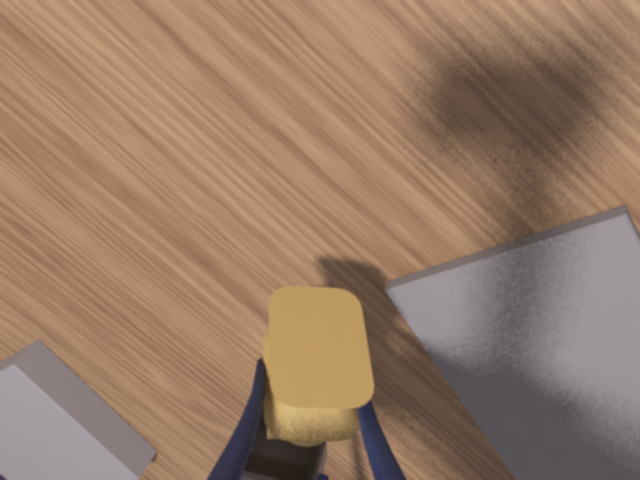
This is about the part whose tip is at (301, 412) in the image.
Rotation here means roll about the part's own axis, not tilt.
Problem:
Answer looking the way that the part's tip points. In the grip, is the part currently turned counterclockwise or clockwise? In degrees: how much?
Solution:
5.2 degrees counterclockwise
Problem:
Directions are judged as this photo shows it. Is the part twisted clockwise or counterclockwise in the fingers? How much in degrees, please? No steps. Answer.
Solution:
5.2 degrees counterclockwise
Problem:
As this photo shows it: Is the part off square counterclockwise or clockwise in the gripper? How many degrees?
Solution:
5.2 degrees counterclockwise
